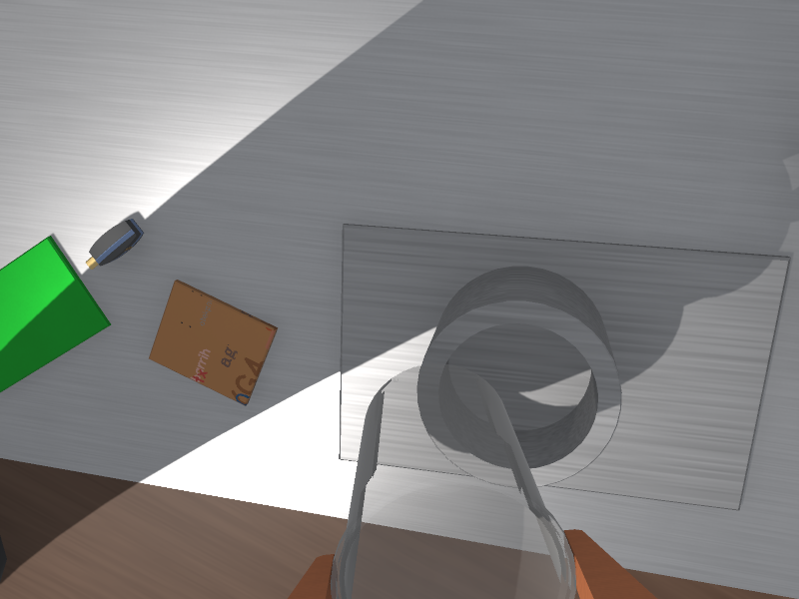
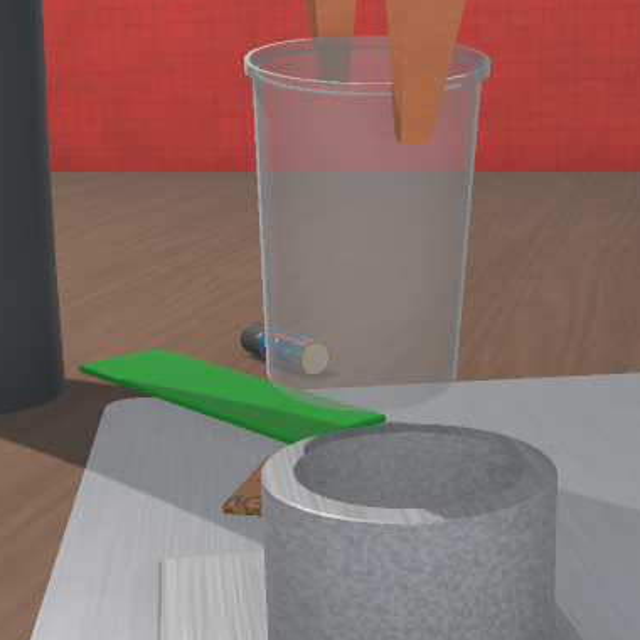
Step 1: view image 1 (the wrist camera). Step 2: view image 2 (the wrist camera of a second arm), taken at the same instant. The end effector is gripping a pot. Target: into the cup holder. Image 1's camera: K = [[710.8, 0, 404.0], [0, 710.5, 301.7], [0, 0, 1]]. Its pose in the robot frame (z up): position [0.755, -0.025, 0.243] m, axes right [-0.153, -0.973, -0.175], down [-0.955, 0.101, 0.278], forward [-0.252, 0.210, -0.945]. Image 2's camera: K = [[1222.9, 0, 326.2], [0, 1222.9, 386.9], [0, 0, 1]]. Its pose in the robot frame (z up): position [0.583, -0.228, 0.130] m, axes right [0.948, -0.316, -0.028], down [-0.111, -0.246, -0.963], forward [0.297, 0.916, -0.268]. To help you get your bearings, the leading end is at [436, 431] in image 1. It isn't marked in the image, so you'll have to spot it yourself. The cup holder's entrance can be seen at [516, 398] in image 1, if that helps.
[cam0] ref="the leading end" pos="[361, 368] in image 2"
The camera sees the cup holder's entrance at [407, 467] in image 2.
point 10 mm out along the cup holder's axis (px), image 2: [407, 420]
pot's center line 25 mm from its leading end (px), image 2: [363, 259]
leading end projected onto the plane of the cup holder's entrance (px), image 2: [363, 436]
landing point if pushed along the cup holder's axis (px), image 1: [443, 408]
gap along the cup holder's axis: 15.5 mm
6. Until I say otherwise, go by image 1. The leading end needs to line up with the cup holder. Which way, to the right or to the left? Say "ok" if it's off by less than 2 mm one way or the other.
right
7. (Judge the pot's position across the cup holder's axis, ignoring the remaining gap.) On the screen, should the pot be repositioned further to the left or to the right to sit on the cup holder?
It should be repositioned further to the right.
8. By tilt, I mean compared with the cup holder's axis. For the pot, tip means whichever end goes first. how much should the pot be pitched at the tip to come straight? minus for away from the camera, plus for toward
+2°
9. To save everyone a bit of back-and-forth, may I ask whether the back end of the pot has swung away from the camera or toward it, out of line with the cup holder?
Toward
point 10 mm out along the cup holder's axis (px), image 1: [515, 412]
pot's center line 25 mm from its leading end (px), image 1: [441, 477]
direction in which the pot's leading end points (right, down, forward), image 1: [-0.01, -0.28, 0.96]
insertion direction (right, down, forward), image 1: [0.18, -0.28, 0.94]
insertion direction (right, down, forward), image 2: [0.03, 0.96, 0.27]
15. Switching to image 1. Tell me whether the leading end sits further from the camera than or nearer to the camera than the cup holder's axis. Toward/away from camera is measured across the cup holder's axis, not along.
further
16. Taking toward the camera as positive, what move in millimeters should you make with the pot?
7.9 mm
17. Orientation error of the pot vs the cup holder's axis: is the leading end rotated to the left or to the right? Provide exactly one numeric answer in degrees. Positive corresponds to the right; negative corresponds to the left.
-10
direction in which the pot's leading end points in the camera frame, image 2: [0.00, 0.90, 0.44]
